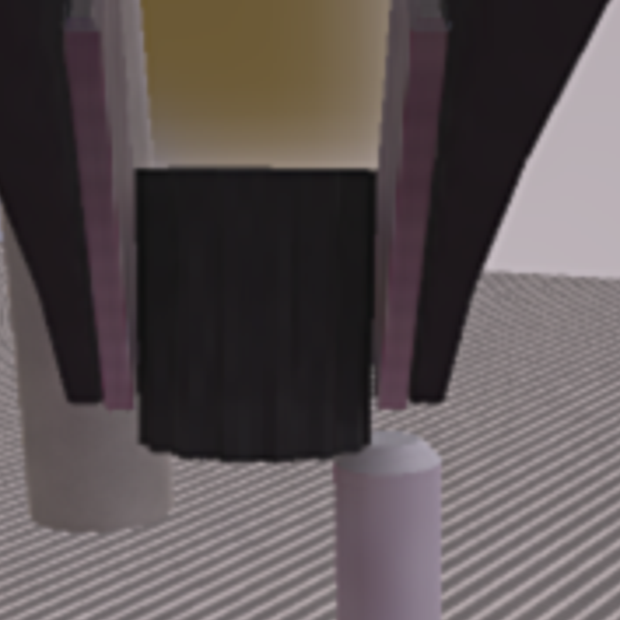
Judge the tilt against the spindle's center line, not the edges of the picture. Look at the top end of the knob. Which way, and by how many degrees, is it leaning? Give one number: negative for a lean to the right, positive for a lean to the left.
-2°
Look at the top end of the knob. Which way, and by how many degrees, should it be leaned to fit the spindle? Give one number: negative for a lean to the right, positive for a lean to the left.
+2°
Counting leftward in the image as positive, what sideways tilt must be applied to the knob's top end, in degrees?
2°
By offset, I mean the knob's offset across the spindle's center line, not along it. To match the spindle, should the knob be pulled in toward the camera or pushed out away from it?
Pushed out
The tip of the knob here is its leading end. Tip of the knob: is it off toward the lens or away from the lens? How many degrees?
Toward the lens, 4°
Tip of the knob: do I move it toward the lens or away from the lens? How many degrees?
Away from the lens, 4°
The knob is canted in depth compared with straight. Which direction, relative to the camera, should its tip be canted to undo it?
Away from the camera
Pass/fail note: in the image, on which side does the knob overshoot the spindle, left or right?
Left
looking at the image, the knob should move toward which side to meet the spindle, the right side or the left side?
the right side
